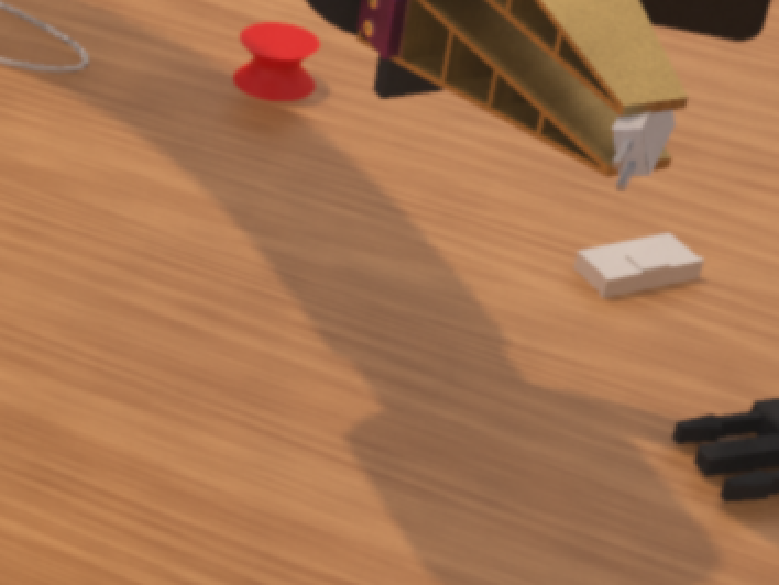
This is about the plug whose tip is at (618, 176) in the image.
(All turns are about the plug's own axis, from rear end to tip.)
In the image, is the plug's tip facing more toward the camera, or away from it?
Toward
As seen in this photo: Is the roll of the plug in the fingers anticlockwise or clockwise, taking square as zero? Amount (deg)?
20.2 deg anticlockwise
